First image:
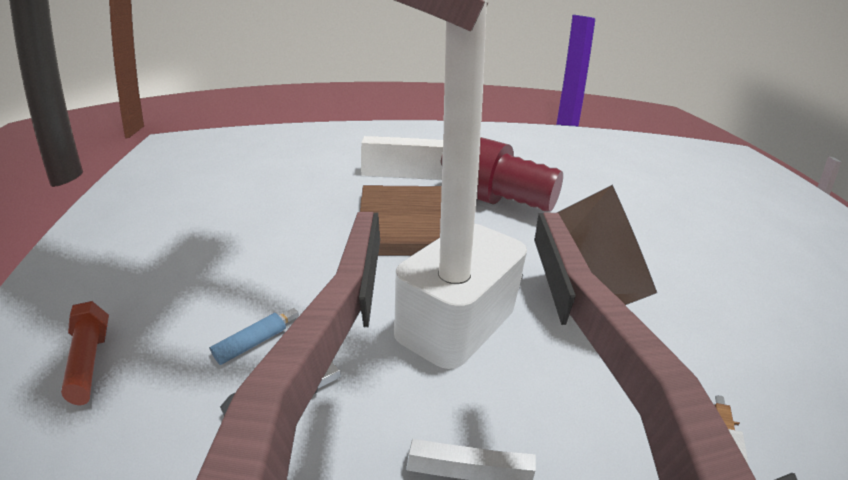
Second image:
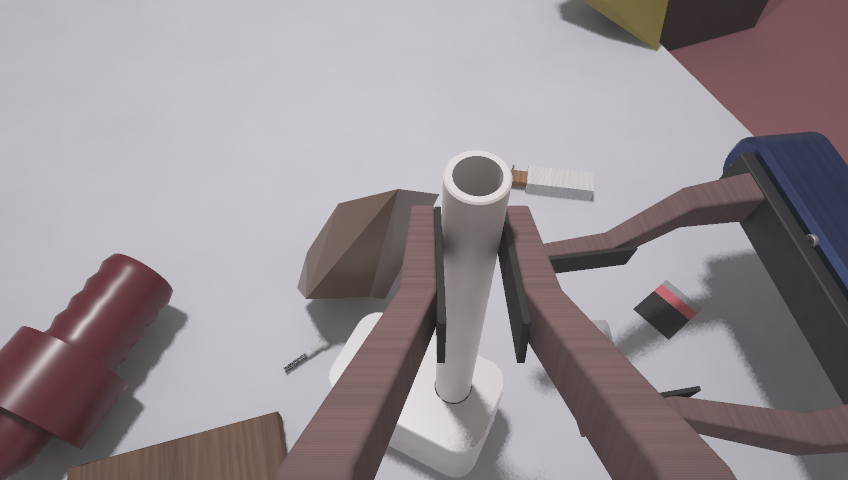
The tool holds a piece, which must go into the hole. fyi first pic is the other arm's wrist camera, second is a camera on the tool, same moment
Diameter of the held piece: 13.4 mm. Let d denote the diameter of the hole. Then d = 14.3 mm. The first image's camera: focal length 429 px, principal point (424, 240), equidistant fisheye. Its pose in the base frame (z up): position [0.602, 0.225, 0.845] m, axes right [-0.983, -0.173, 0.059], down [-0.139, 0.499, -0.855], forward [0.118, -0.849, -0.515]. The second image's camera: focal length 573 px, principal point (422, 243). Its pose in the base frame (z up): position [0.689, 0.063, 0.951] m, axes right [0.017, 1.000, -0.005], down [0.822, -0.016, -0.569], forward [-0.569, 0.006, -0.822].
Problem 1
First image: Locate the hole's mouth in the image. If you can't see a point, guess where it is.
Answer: (454, 274)
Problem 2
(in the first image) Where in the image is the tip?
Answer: (454, 273)
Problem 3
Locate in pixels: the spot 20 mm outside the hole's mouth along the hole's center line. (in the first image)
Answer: (459, 233)
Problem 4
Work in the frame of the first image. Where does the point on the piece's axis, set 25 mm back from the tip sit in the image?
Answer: (457, 221)
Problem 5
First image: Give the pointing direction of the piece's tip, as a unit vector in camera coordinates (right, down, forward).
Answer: [-0.01, 0.86, 0.50]
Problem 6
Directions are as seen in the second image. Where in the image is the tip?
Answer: (453, 385)
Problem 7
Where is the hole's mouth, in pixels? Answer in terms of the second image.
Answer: (453, 385)
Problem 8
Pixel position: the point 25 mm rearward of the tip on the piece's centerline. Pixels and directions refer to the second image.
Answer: (455, 362)
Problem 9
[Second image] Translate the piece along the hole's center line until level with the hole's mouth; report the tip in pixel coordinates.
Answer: (452, 385)
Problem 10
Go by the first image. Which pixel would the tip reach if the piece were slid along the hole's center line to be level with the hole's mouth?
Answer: (454, 274)
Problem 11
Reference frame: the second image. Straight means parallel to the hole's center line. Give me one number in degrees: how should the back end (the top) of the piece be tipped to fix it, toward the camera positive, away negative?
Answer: -3°
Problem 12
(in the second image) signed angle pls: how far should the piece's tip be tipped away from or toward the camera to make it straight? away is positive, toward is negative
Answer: -3°
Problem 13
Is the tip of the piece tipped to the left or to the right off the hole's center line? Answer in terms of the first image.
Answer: Right
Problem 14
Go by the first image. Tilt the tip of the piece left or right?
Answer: Left
